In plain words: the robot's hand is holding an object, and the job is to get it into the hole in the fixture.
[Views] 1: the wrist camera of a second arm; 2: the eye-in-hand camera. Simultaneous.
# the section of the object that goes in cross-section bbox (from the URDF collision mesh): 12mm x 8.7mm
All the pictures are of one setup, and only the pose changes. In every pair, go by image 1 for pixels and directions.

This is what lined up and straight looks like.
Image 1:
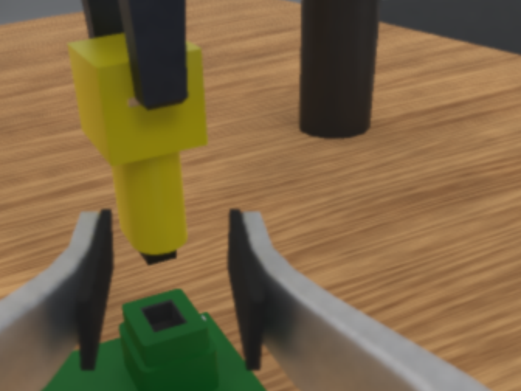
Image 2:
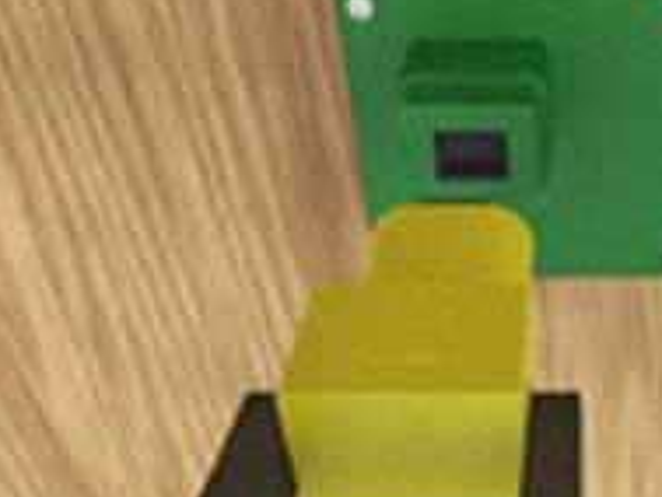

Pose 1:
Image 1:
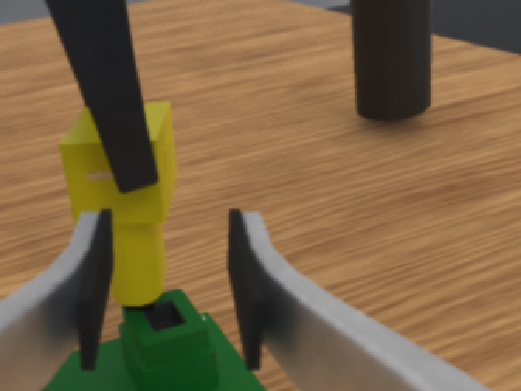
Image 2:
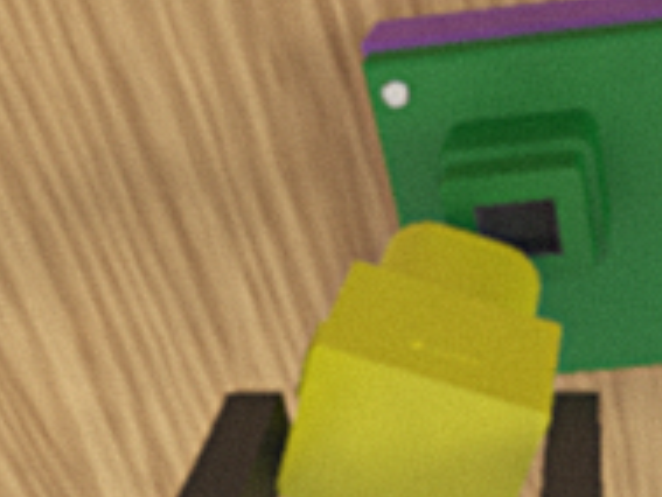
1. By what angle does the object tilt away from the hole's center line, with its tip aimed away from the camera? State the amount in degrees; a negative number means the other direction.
0
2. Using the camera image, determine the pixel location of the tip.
(142, 300)
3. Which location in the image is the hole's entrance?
(163, 315)
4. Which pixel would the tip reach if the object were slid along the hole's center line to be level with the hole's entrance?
(142, 302)
